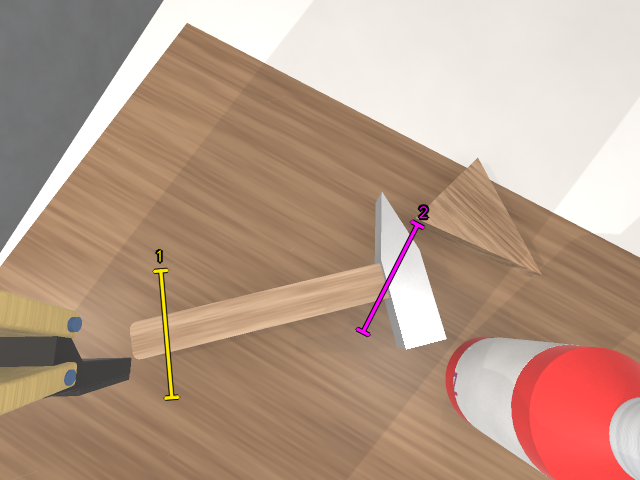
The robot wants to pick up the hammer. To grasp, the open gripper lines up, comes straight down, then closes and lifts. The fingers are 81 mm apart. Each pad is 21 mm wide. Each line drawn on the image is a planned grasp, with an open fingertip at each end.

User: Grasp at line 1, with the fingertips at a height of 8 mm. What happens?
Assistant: It swings in the fingers, since they grip too far from its center of mass.

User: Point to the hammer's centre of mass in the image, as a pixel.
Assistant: (389, 284)
